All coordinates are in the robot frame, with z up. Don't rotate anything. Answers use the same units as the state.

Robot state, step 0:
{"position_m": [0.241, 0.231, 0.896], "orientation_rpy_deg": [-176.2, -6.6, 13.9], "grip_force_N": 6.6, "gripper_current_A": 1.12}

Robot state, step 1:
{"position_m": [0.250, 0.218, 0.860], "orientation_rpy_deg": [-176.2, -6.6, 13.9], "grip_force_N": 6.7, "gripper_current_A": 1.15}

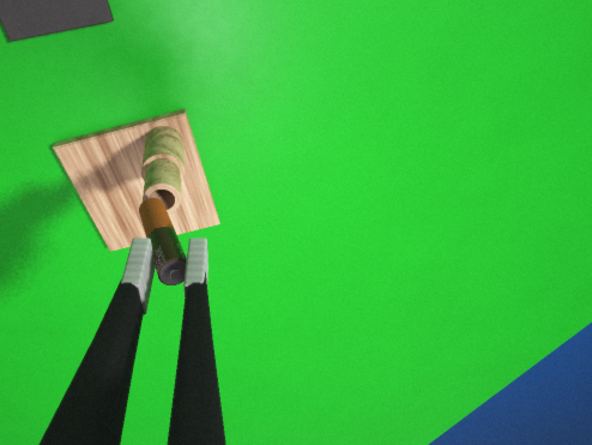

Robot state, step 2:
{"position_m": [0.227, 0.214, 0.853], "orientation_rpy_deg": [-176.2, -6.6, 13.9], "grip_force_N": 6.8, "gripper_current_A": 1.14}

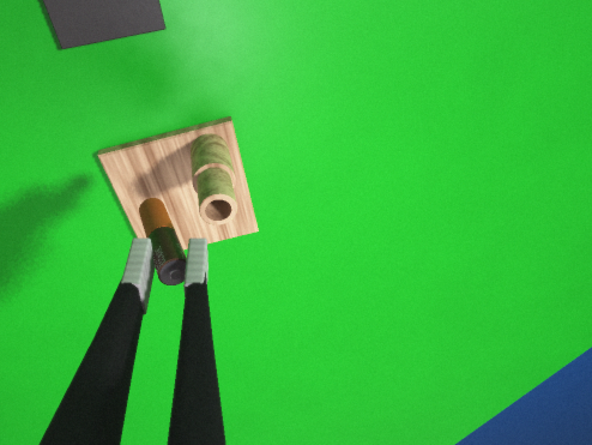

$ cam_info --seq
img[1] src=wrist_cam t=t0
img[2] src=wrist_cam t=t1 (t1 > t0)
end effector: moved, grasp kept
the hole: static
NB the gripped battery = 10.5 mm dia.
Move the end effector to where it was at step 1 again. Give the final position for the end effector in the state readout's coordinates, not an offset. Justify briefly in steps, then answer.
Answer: Now at [0.227, 0.214, 0.853]
Move by [0.023, 0.004, 0.007]
x: 0.227 + 0.023 = 0.250
y: 0.214 + 0.004 = 0.218
z: 0.853 + 0.007 = 0.860
=> [0.250, 0.218, 0.860]
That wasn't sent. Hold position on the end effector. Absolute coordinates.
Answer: [0.227, 0.214, 0.853]
